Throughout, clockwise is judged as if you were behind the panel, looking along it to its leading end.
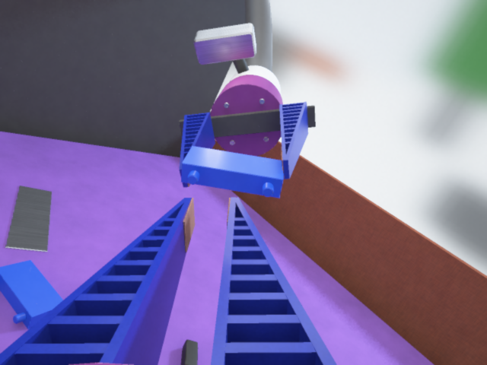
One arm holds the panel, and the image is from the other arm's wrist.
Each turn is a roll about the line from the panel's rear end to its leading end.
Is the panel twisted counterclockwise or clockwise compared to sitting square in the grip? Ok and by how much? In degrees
16° counterclockwise
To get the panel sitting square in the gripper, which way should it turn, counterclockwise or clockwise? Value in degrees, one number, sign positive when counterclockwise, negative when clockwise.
-16
